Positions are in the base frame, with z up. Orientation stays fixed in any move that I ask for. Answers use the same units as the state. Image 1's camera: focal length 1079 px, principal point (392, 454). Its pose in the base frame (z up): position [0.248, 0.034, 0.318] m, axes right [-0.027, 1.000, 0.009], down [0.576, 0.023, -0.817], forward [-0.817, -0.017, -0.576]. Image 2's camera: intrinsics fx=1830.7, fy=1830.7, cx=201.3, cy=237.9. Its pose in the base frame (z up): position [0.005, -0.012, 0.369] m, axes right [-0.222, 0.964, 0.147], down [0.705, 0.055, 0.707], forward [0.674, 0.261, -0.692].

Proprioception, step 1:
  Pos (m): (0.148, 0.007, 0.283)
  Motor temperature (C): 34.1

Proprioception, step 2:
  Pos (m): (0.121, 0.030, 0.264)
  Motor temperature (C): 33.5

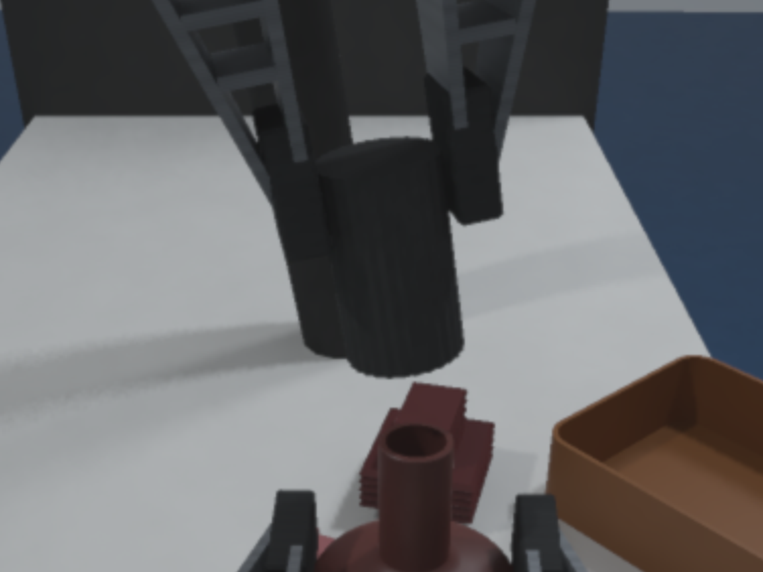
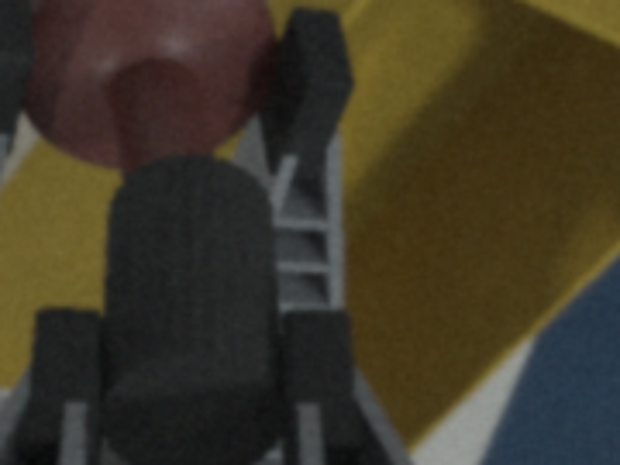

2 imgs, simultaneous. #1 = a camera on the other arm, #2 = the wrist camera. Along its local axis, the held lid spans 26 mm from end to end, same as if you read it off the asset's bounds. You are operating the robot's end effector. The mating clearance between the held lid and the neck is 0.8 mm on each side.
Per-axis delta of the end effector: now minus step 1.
(-0.027, 0.023, -0.019)

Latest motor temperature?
33.5 C

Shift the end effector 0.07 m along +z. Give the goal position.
(0.121, 0.030, 0.334)
